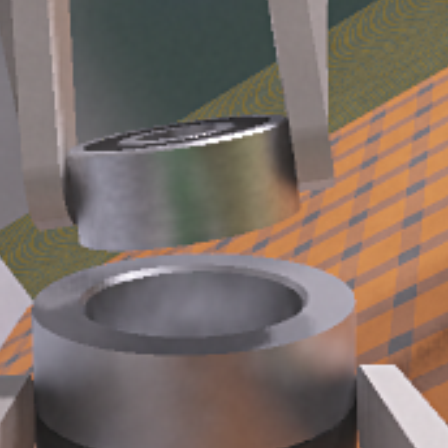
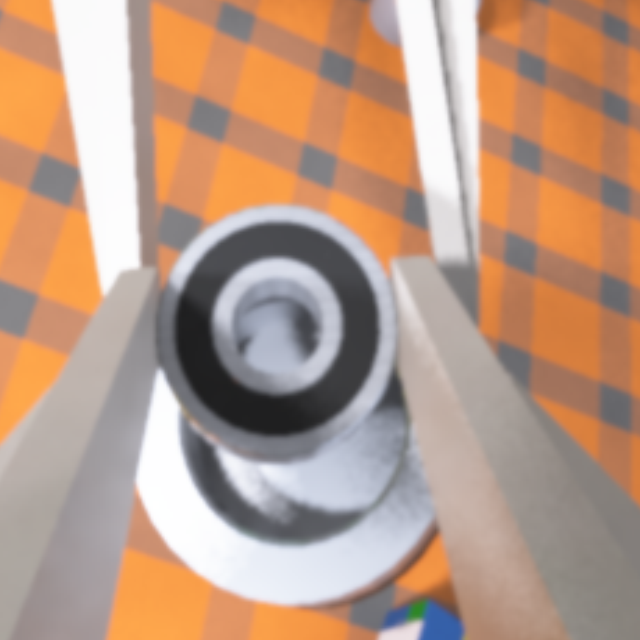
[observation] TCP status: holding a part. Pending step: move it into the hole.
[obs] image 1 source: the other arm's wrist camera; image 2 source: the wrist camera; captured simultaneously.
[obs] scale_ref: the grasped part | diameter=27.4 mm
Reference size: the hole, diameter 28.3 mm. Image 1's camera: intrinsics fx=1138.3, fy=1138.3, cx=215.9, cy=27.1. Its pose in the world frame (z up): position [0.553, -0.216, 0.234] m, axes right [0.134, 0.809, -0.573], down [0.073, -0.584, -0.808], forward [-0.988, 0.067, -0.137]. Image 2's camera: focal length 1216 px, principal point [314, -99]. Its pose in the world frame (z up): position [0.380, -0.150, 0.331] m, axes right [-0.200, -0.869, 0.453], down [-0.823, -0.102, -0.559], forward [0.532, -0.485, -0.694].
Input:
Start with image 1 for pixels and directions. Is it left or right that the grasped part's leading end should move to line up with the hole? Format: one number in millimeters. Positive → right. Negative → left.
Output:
0.2
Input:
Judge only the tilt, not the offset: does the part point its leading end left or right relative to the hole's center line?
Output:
Right
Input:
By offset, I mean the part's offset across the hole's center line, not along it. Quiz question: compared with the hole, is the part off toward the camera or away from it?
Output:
Toward it
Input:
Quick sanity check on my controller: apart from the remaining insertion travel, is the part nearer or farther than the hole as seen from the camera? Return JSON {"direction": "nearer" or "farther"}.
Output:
{"direction": "nearer"}
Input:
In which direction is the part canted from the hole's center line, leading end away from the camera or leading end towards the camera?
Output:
Towards
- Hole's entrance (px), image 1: [193, 297]
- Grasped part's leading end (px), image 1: [190, 222]
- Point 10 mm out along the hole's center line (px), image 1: [192, 221]
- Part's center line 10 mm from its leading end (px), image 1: [178, 142]
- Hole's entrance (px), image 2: [293, 413]
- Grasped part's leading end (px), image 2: [277, 340]
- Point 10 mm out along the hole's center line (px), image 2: [282, 399]
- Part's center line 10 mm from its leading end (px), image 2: [277, 326]
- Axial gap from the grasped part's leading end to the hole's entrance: 11.5 mm
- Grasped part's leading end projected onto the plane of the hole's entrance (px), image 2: [290, 359]
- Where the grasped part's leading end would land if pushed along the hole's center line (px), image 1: [192, 313]
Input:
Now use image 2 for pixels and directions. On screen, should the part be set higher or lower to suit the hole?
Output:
lower
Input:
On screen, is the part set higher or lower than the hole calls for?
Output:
higher
